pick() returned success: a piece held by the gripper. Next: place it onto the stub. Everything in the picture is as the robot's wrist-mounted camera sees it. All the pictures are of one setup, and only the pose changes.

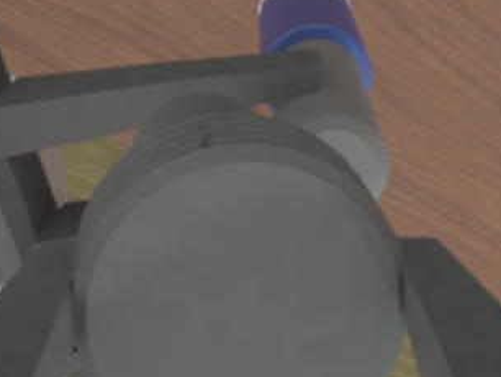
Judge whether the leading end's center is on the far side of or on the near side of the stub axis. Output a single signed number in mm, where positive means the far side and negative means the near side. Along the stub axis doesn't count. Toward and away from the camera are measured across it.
-8
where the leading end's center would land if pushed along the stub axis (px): (206, 135)
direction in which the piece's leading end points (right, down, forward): [-0.13, -0.33, 0.93]

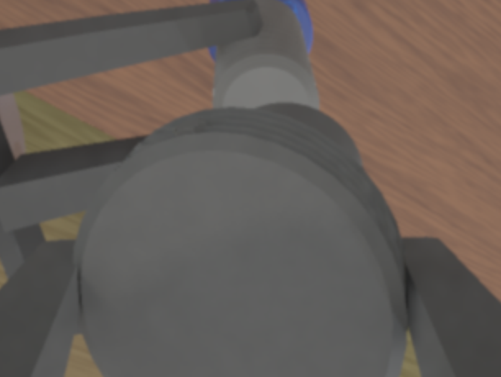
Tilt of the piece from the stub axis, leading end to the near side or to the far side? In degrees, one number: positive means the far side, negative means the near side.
4.0
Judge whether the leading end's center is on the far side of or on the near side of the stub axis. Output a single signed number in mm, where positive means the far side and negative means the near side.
2
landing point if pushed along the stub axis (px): (280, 116)
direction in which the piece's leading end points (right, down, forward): [0.21, -0.28, 0.94]

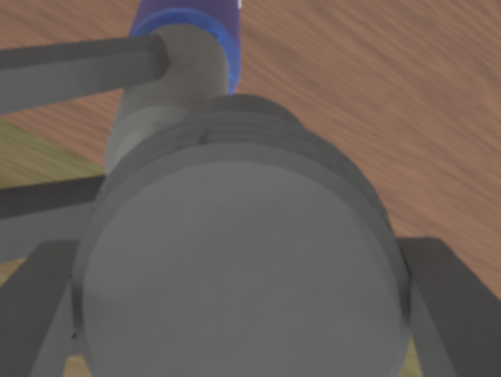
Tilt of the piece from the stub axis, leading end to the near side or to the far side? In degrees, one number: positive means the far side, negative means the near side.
1.4
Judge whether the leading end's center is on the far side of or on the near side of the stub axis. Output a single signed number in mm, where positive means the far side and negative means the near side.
-2
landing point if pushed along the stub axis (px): (239, 163)
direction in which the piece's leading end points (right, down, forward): [0.01, -0.33, 0.94]

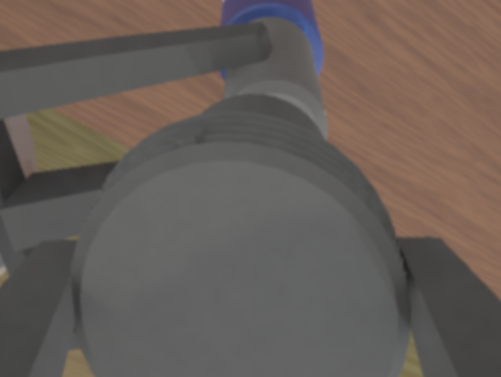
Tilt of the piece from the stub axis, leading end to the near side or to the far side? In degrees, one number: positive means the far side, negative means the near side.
0.1
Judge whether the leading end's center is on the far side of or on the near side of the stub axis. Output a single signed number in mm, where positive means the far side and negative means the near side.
-5
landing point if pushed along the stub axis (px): (254, 111)
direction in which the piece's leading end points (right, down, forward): [0.07, -0.33, 0.94]

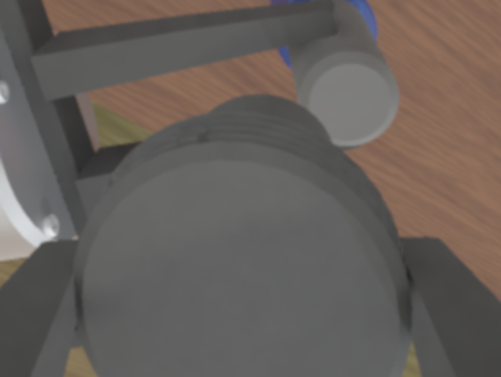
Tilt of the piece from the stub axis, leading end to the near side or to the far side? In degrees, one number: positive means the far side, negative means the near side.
1.1
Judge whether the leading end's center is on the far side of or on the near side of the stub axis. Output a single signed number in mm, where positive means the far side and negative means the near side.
-7
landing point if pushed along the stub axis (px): (255, 90)
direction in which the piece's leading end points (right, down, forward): [0.09, -0.33, 0.94]

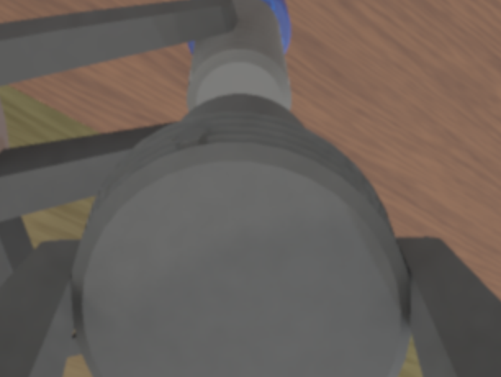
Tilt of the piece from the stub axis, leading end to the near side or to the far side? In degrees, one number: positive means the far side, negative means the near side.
0.0
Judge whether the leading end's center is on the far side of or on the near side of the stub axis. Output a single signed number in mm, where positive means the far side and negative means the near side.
0
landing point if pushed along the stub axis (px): (239, 102)
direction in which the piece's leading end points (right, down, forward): [0.01, -0.33, 0.94]

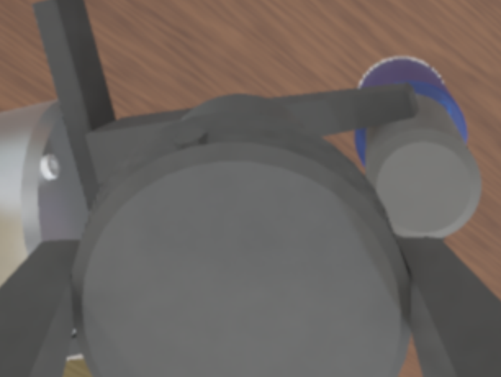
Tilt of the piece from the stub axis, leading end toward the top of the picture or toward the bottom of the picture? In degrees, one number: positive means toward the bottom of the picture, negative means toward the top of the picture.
-11.4
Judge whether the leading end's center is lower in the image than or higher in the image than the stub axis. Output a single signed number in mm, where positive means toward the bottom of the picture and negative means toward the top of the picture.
-7
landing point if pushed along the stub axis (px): (252, 144)
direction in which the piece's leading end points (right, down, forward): [0.01, -0.33, 0.94]

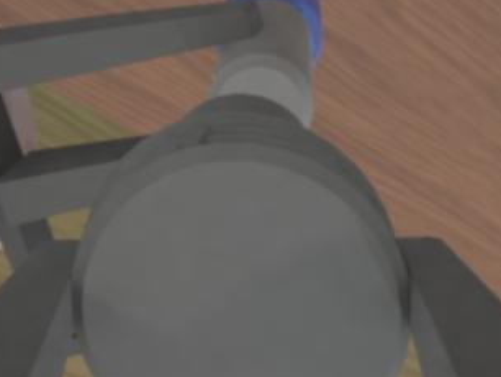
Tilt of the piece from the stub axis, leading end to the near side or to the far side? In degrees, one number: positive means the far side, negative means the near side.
-0.1
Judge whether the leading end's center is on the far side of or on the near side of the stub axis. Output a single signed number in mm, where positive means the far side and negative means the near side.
1
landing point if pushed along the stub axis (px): (248, 111)
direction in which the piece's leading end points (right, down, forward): [0.01, -0.33, 0.94]
